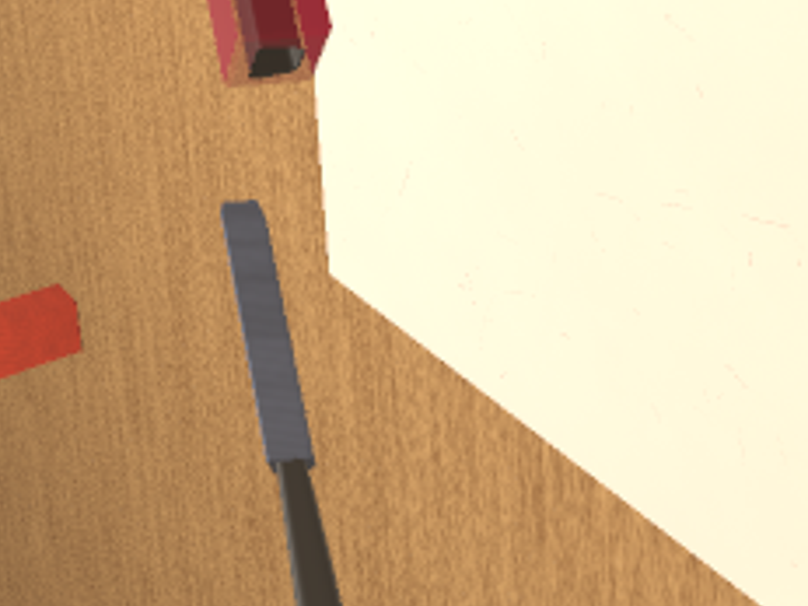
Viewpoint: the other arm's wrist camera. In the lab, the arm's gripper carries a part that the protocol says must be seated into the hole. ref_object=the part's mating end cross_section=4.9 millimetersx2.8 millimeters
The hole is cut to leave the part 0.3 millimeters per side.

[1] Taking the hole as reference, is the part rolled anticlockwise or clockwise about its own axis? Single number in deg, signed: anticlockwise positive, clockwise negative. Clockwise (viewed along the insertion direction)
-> 14

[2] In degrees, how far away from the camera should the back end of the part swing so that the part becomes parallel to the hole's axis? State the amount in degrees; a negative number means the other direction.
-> 0

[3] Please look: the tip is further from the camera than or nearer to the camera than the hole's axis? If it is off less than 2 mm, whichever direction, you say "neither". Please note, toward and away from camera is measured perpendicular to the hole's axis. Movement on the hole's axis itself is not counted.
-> neither

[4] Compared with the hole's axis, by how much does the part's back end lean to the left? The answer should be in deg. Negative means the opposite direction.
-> 0
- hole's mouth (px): [277, 62]
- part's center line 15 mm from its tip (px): [287, 439]
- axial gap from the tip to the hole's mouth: 10.7 mm
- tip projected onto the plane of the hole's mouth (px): [214, 65]
